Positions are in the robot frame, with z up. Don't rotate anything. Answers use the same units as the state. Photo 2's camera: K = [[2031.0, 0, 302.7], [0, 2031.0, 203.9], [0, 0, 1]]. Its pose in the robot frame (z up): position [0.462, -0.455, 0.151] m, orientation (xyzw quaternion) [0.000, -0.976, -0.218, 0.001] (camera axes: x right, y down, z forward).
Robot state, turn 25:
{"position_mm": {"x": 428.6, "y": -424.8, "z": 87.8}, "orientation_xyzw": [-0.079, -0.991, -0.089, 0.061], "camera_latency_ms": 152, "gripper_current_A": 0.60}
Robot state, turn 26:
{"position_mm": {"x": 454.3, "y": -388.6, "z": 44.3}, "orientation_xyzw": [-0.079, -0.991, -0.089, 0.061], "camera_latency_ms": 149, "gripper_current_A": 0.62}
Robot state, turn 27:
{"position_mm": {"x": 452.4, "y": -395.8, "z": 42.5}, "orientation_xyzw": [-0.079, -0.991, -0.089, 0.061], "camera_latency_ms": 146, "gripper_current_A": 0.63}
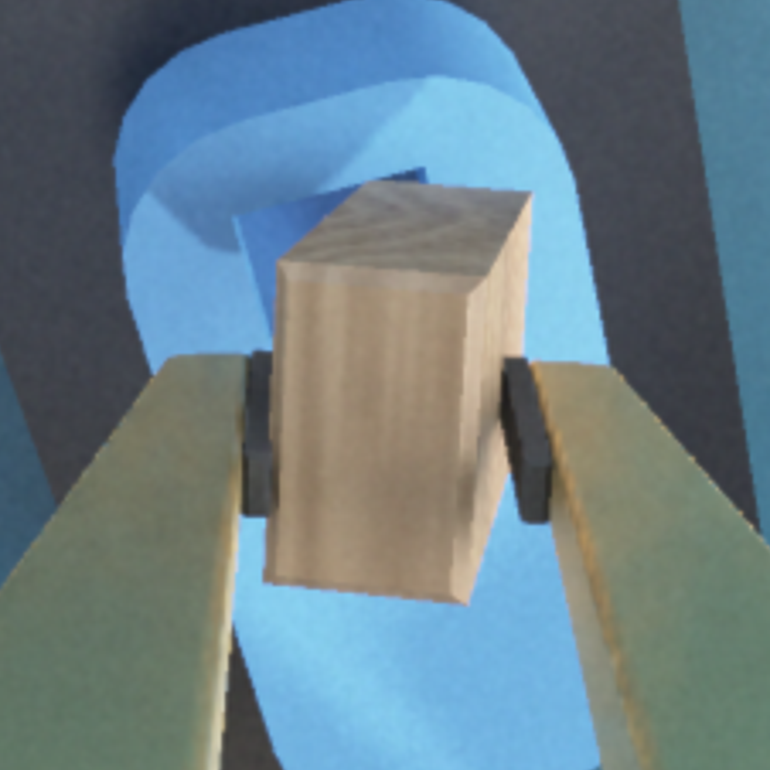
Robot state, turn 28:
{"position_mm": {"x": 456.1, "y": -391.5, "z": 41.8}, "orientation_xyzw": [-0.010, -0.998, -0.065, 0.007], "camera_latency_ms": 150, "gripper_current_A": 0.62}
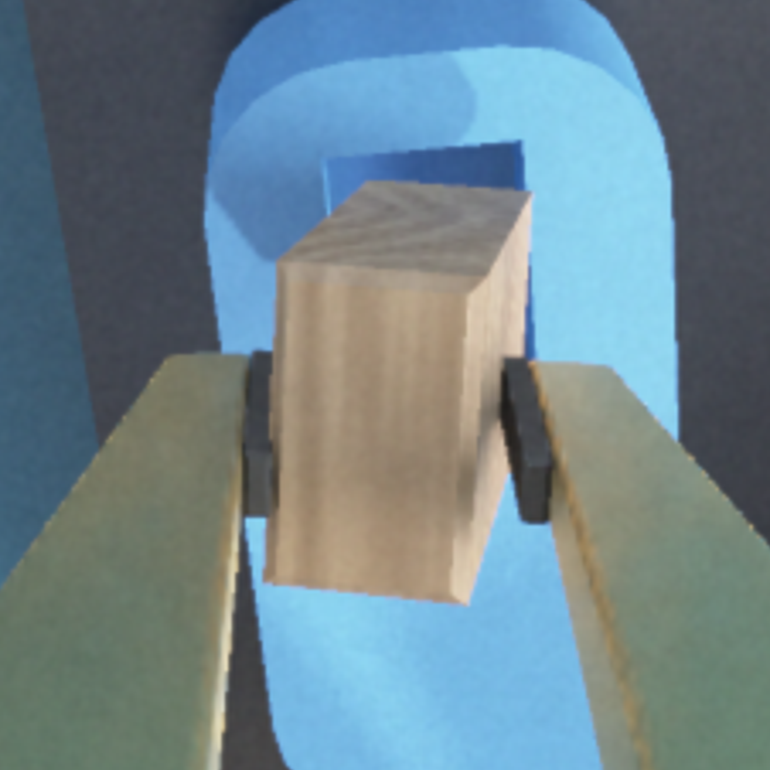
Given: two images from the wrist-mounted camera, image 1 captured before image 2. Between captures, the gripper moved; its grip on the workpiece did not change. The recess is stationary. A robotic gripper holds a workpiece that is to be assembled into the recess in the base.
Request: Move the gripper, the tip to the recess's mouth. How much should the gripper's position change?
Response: {"x": 0.6, "y": -0.1, "z": -4.5}
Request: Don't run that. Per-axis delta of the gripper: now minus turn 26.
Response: {"x": 1.8, "y": -2.9, "z": -2.5}
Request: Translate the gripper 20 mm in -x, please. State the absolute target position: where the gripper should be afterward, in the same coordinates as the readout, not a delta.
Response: {"x": 436.1, "y": -391.5, "z": 41.8}
